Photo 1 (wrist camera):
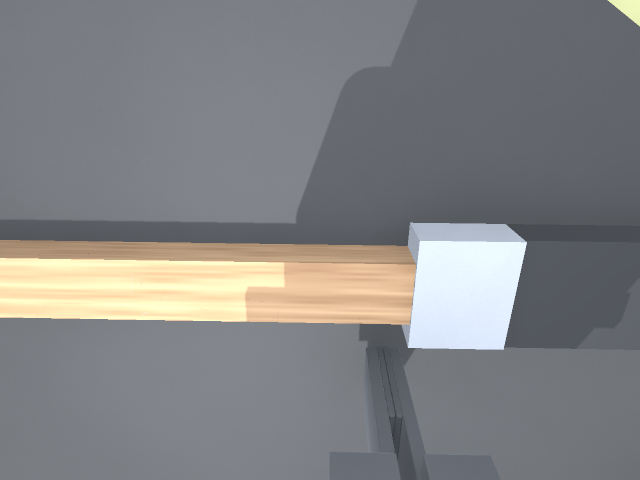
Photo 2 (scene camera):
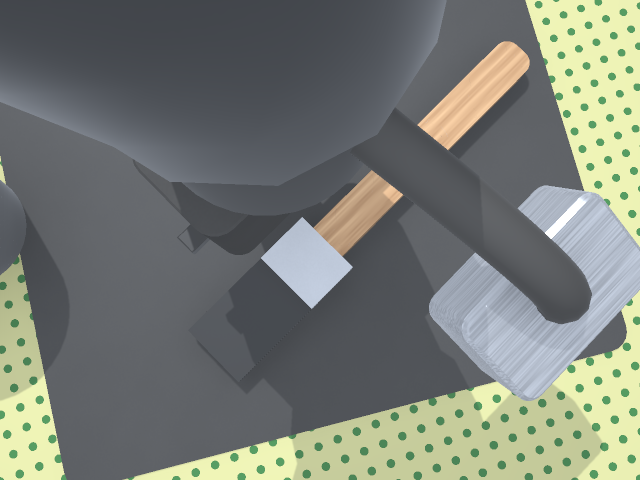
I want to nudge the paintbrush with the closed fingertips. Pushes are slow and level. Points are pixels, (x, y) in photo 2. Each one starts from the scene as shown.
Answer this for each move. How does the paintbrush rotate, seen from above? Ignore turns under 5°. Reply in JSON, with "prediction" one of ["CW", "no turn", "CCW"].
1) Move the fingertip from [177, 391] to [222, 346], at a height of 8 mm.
{"prediction": "no turn"}
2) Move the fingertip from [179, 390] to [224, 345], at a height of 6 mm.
{"prediction": "no turn"}
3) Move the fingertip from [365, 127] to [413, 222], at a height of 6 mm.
{"prediction": "CW"}
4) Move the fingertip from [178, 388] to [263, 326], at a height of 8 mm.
{"prediction": "no turn"}
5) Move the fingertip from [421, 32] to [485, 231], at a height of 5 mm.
{"prediction": "CW"}
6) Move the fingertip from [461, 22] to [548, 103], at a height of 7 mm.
{"prediction": "CW"}
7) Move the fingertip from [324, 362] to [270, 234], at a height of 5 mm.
{"prediction": "CW"}
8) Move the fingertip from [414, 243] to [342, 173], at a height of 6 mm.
{"prediction": "CCW"}
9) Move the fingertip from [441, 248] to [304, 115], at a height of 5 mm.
{"prediction": "CCW"}
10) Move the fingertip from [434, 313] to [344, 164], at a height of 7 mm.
{"prediction": "CCW"}
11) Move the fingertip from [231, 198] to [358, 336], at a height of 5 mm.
{"prediction": "CCW"}
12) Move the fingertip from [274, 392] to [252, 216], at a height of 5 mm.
{"prediction": "CW"}
